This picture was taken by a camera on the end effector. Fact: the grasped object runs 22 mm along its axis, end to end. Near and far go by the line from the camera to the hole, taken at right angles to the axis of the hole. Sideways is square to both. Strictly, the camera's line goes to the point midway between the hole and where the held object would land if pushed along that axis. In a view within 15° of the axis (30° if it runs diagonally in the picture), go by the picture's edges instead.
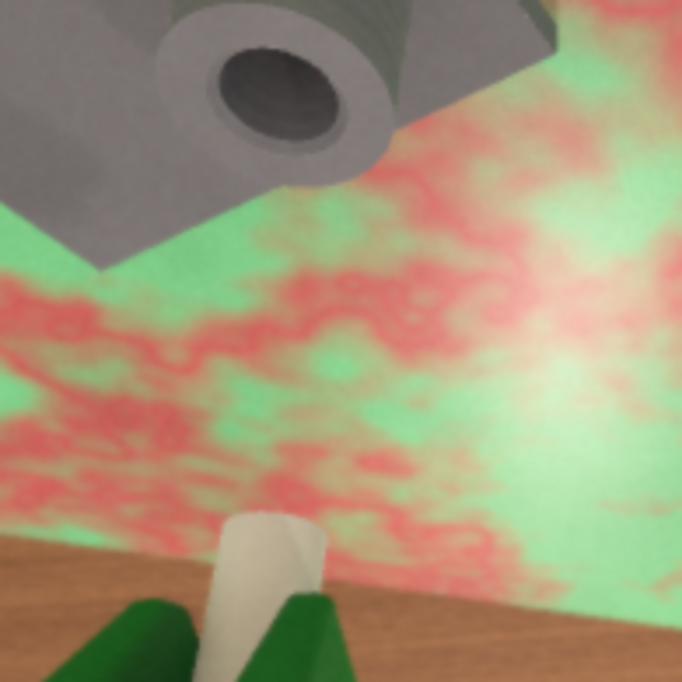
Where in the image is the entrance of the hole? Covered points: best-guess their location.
(277, 103)
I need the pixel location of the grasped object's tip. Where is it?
(275, 534)
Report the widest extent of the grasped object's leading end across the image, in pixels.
105
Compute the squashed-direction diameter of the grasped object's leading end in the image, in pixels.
42
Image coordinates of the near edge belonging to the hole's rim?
(285, 58)
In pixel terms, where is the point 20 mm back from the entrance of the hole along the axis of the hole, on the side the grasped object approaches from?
(239, 262)
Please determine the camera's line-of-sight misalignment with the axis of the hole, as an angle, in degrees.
43.0
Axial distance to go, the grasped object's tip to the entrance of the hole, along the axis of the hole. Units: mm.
37.1 mm
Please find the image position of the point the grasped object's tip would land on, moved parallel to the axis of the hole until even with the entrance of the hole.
(331, 231)
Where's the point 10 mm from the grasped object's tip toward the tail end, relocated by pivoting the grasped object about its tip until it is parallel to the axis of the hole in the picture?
(256, 636)
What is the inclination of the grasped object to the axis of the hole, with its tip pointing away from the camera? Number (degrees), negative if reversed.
-1.9
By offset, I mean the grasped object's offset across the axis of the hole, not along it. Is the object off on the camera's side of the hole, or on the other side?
the other side
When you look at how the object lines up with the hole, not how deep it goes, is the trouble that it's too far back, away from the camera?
Yes
